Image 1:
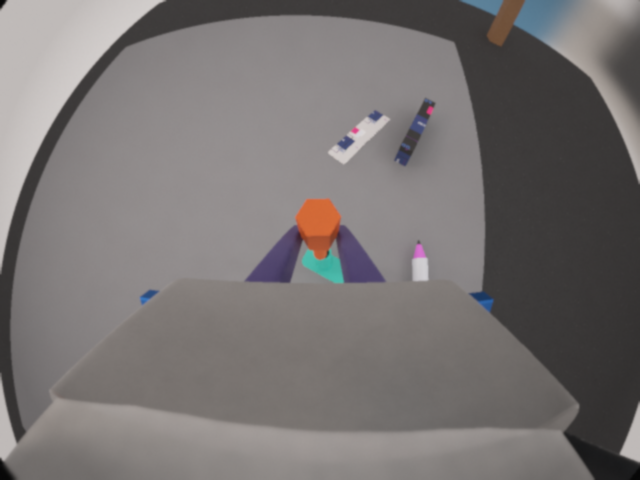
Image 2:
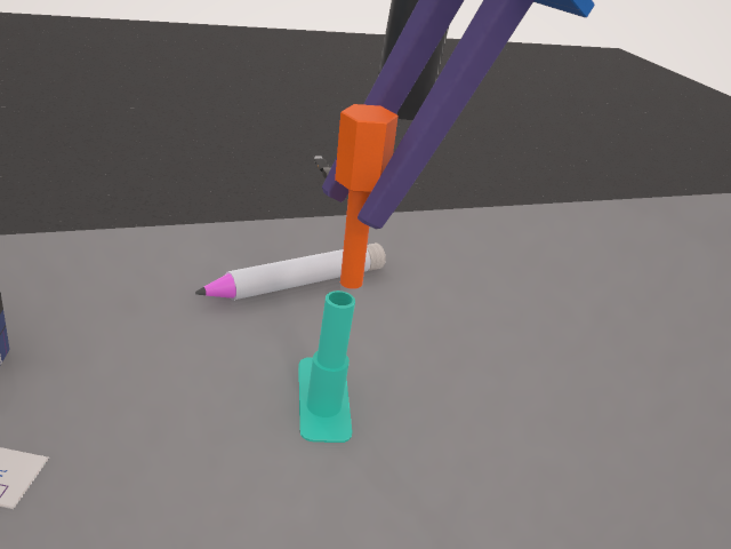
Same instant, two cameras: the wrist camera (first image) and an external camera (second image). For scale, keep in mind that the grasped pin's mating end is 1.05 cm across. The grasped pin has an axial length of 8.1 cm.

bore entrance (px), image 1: (323, 252)
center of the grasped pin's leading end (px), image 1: (320, 253)
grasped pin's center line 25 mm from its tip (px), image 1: (319, 245)
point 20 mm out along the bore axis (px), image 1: (322, 247)
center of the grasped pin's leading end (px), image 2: (351, 282)
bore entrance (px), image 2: (340, 298)
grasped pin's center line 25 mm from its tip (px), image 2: (356, 235)
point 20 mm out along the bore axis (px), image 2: (346, 262)
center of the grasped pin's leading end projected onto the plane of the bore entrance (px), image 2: (348, 299)
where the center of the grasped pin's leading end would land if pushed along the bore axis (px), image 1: (320, 255)

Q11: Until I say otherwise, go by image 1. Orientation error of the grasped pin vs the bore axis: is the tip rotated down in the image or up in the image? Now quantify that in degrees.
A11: 2.4° down

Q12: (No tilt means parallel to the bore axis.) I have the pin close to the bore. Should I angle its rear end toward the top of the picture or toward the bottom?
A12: Bottom

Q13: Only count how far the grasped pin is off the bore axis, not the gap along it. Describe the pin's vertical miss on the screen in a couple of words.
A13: Too far down

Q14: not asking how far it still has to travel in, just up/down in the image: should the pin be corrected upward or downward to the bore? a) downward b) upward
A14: b

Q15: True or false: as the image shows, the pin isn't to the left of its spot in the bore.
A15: False

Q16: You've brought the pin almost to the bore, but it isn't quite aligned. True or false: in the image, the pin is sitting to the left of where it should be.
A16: True
